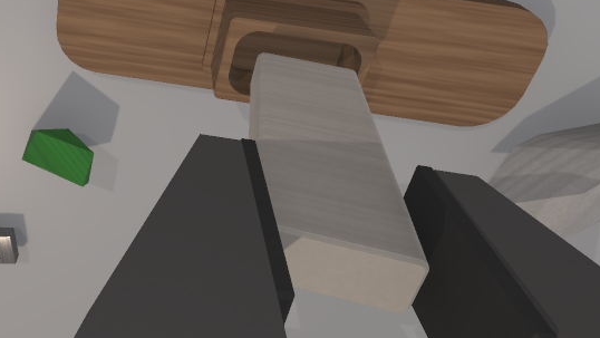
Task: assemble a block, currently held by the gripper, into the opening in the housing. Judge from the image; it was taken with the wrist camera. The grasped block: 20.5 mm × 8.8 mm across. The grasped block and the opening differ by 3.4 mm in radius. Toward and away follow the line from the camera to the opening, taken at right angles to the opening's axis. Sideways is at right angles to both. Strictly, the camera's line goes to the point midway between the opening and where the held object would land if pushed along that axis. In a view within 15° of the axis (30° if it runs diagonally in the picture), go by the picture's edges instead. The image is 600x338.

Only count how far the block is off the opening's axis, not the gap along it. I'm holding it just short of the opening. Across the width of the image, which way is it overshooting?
To the right.

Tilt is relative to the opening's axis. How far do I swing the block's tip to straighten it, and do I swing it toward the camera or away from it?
6°, toward the camera

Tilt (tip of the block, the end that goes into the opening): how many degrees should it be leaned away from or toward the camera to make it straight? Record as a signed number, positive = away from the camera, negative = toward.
-6°

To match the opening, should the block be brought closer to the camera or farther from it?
Closer

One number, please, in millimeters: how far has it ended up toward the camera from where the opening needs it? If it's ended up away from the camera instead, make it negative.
-0.7 mm

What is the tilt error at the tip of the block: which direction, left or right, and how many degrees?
Right, 5°

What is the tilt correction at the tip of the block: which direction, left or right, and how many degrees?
Left, 5°
